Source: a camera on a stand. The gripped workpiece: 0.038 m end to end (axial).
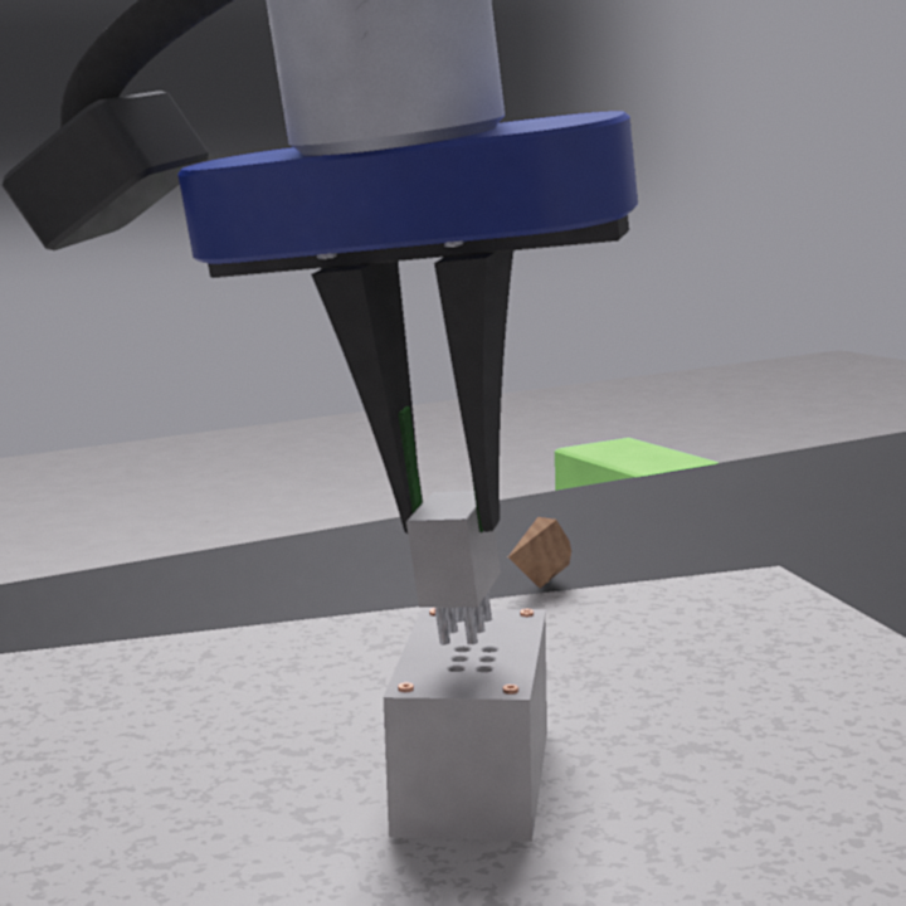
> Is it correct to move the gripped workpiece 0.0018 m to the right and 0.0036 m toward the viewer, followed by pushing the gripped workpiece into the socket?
Not yet. That move goes the wrong way. Tilt the gripped workpiece's rear end 6° to the right and 3° away from the viewer, pivoting on its lower end. Turn it 10° anticlockwise, as seen from its rear end. Shift the gripped workpiece 0.0018 m to the right and 0.0036 m away from the viewer. Then push it straight in.
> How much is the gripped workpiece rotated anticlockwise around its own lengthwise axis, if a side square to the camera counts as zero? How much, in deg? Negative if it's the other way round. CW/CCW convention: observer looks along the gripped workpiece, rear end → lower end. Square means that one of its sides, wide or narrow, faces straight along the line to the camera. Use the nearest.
-19
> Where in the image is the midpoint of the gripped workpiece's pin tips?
x=466, y=631
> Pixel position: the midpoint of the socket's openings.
x=473, y=658
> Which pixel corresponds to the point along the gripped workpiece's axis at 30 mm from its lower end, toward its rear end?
x=452, y=531
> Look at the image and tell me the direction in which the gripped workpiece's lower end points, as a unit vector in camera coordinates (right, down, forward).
[0.13, 0.96, 0.26]
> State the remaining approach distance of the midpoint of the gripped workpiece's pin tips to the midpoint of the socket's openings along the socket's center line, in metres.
0.0096 m
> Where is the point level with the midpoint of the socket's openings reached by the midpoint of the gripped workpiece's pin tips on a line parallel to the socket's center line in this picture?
x=467, y=663
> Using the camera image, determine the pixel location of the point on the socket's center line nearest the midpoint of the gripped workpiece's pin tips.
x=472, y=627
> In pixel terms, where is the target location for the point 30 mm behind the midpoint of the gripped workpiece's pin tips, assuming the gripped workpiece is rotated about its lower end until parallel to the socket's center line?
x=463, y=529
